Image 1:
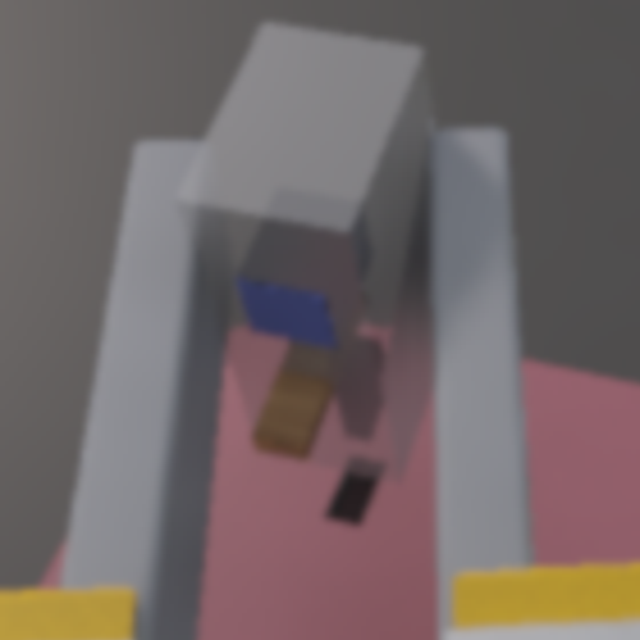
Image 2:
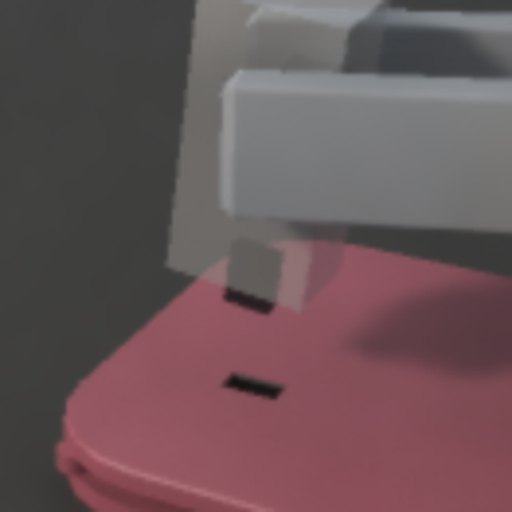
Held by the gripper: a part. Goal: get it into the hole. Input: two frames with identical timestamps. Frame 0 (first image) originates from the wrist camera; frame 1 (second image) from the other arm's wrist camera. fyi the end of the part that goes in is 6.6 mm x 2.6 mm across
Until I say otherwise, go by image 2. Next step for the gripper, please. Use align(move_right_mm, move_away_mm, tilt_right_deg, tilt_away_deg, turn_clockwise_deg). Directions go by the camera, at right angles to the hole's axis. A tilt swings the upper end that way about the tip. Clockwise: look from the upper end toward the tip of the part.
align(0.9, -2.2, -6, 3, 1)
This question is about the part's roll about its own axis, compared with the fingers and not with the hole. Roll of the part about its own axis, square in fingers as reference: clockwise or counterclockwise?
Clockwise
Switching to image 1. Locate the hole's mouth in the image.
(355, 490)
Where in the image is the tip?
(368, 413)
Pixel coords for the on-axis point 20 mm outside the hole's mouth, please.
(339, 366)
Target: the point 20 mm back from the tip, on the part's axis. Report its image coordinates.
(342, 296)
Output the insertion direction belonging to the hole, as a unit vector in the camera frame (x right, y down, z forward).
[0.01, 0.72, 0.69]
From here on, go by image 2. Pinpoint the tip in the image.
(249, 304)
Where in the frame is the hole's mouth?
(253, 385)
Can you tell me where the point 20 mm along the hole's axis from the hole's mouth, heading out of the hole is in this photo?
(257, 253)
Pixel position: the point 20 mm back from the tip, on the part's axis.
(268, 170)
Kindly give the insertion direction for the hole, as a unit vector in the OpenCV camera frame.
[0.02, 0.88, 0.48]
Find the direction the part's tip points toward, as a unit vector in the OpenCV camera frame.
[-0.08, 0.84, 0.53]
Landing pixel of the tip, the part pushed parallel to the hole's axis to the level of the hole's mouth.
(247, 377)
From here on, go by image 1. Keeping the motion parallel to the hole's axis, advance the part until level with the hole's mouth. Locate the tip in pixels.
(376, 480)
